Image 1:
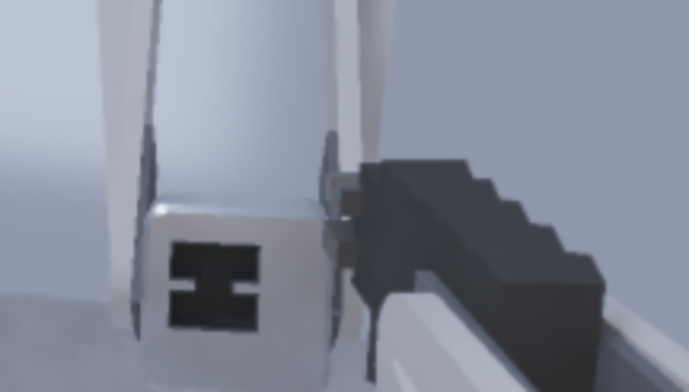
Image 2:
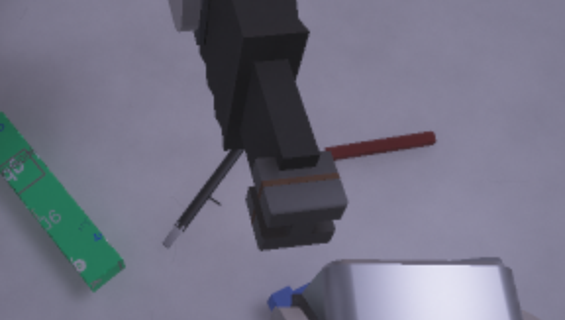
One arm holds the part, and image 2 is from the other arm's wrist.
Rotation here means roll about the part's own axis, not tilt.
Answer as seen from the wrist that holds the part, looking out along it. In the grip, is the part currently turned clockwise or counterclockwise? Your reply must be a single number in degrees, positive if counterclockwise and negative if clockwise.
0

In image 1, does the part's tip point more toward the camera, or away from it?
Away
